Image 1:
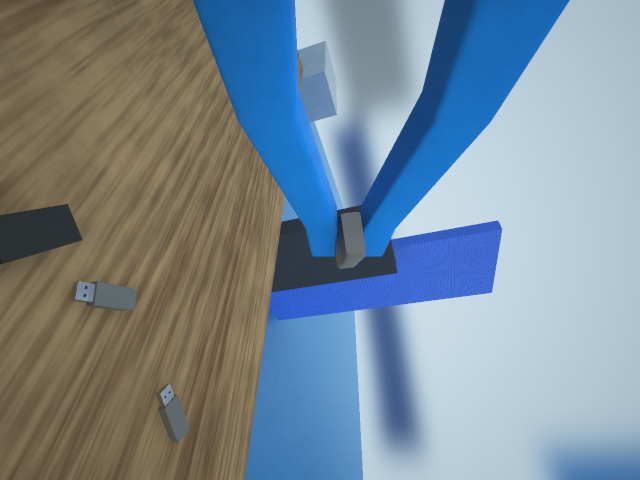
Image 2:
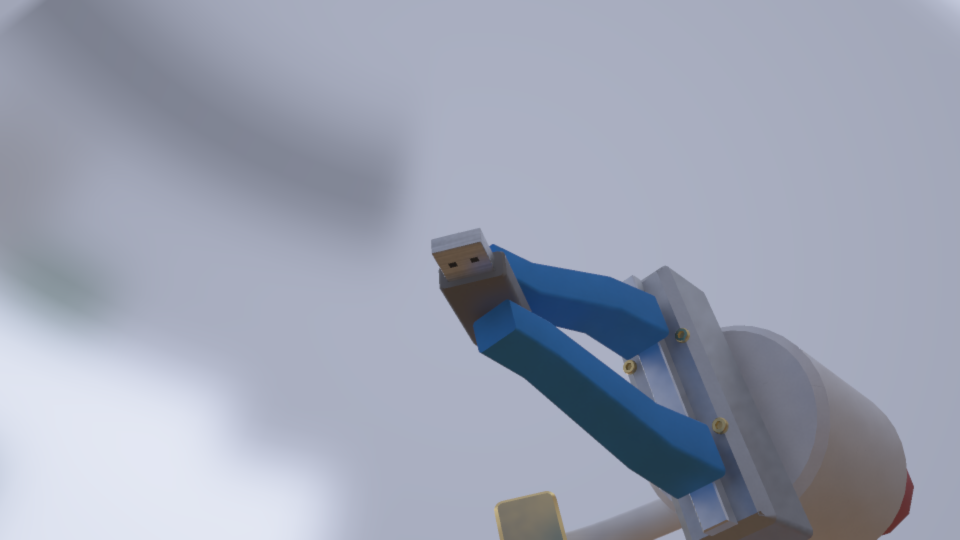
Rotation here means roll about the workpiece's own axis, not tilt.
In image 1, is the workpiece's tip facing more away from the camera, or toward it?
Away

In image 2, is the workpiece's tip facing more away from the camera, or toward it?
Toward

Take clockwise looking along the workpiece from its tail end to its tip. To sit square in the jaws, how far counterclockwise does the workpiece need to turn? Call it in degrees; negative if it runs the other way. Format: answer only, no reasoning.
-7

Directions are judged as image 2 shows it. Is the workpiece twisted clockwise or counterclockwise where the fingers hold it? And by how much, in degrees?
Clockwise, 7 deg
